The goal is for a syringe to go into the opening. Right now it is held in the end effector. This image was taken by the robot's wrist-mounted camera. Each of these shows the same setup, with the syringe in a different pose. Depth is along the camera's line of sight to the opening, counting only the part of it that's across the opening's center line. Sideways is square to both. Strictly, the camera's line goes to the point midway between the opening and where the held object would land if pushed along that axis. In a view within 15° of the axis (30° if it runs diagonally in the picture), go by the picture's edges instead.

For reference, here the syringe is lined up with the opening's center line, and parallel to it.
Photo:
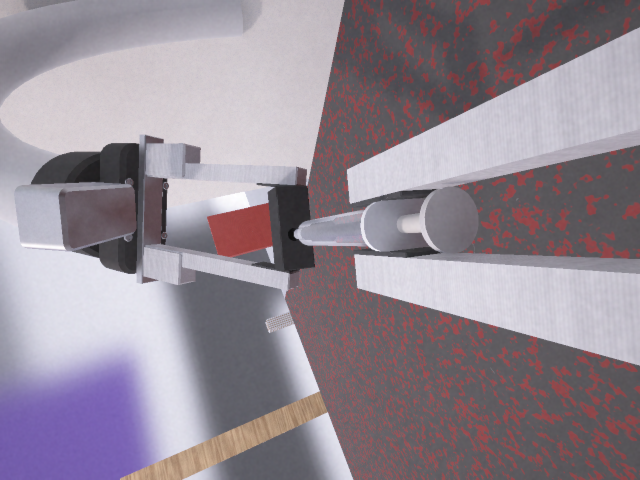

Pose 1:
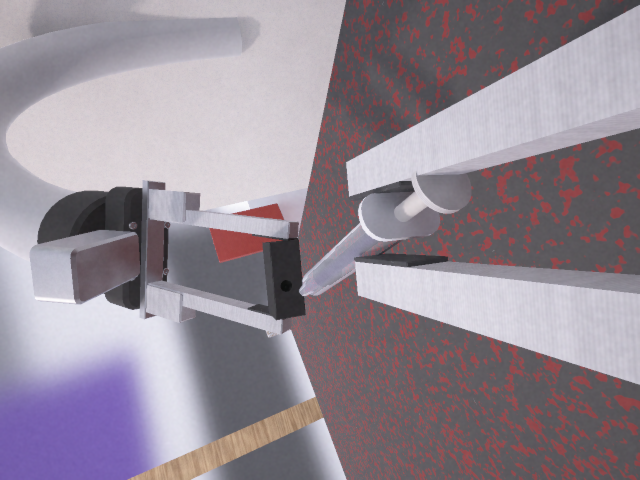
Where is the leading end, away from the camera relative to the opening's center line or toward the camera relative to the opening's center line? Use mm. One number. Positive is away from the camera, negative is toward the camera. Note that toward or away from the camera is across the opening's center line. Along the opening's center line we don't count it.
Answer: 1
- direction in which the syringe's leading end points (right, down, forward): [-0.31, 0.34, 0.89]
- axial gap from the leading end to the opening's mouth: 26 mm

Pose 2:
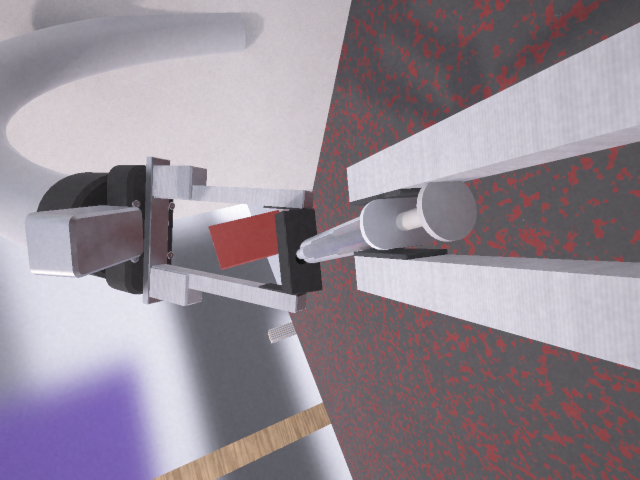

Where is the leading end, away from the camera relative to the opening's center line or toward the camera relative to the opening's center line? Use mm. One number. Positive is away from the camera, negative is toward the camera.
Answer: -2
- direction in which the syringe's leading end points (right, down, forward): [-0.33, 0.12, 0.94]
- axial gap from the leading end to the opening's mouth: 7 mm

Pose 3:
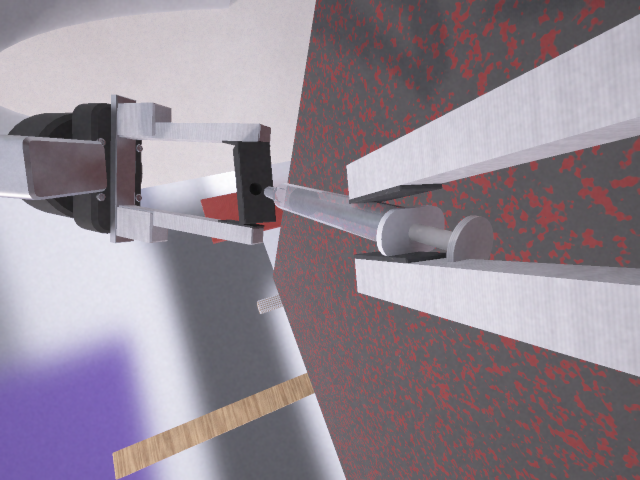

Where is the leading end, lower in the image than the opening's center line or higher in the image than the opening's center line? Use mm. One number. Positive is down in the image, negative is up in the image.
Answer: 4
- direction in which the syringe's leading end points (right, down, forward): [-0.53, -0.23, 0.82]

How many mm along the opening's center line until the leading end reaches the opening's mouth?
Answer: Unclear when looking along the axis: roughly 16 to 34 mm. A look from the side would help.

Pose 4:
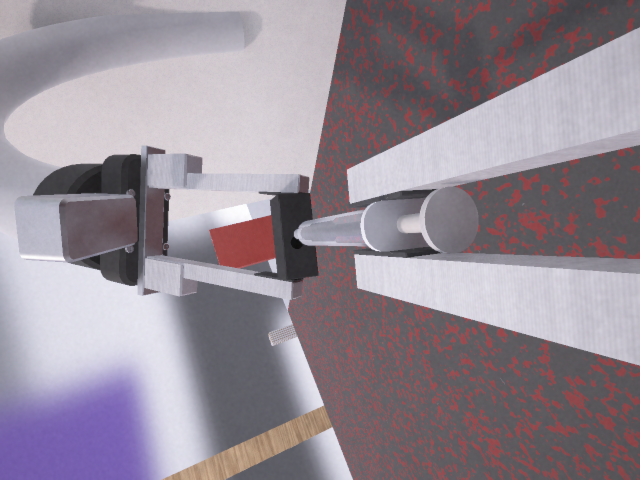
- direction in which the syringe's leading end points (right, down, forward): [-0.34, 0.01, 0.94]
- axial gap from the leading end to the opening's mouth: 5 mm

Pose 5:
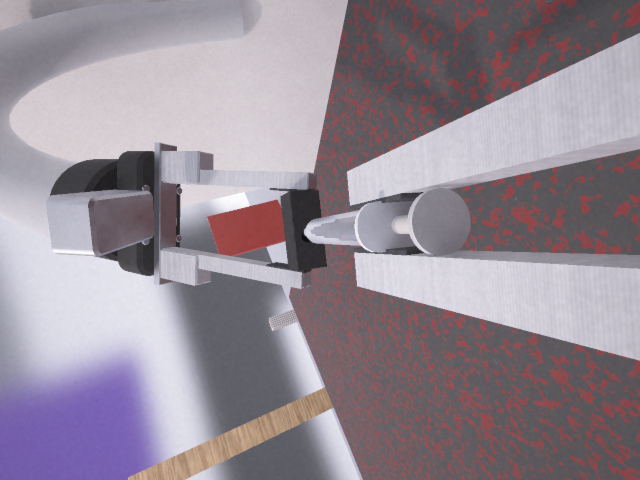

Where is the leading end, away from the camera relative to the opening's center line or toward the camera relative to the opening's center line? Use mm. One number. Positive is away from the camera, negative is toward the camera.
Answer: -4
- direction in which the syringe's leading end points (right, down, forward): [-0.28, -0.01, 0.96]
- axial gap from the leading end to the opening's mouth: 15 mm

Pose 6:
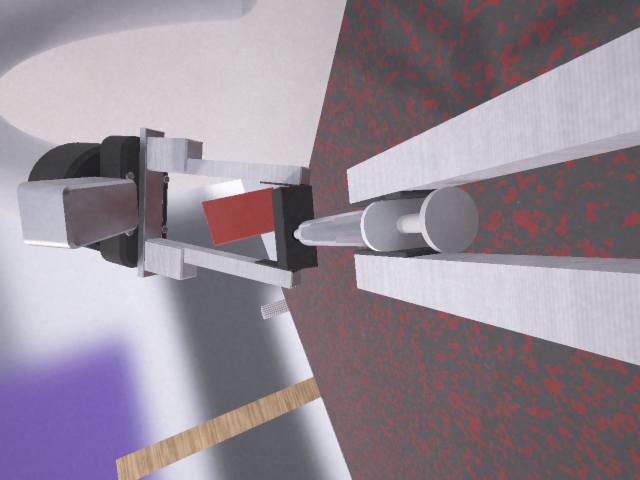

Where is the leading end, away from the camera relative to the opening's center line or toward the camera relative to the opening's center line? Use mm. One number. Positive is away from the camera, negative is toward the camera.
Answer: -2
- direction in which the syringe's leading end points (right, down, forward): [-0.34, 0.01, 0.94]
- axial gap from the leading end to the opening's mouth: 8 mm

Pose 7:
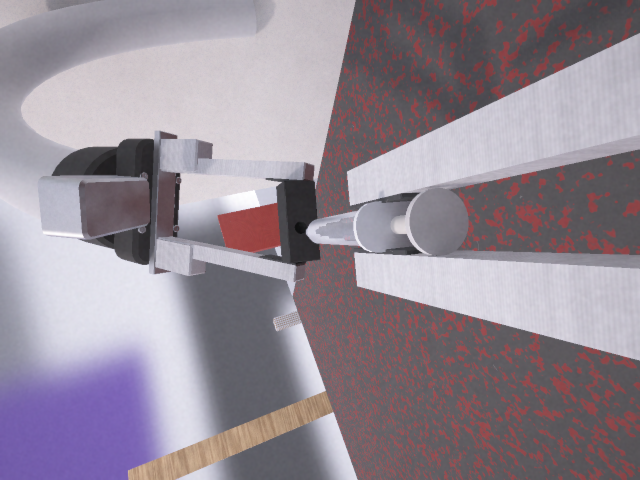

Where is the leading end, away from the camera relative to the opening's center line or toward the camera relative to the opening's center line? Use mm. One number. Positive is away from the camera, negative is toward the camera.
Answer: 1
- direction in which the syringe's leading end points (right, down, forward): [-0.26, 0.00, 0.96]
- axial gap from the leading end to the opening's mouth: 12 mm
